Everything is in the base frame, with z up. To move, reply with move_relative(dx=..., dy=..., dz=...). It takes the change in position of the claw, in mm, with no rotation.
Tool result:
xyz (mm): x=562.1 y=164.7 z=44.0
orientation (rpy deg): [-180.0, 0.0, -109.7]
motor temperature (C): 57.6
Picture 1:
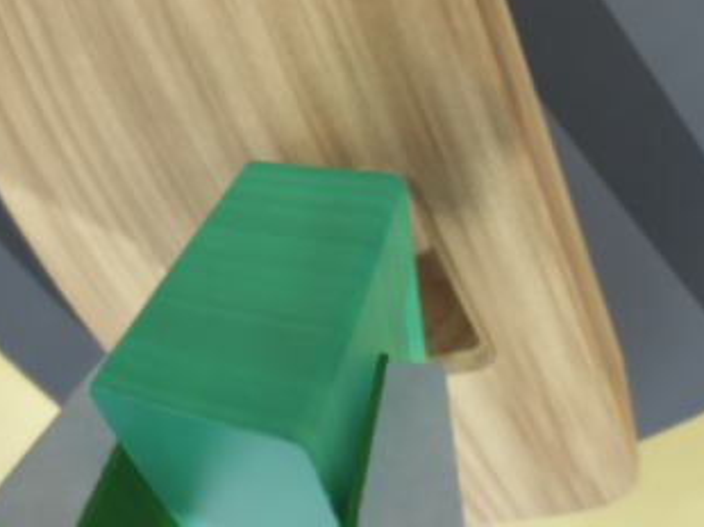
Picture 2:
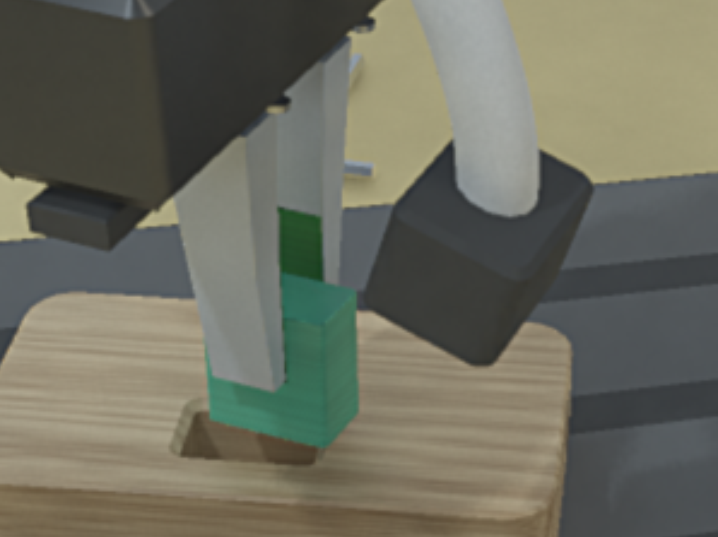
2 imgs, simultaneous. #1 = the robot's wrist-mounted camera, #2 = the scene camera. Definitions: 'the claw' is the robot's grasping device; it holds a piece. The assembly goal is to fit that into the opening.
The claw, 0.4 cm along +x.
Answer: move_relative(dx=4.0, dy=0.0, dz=0.0)
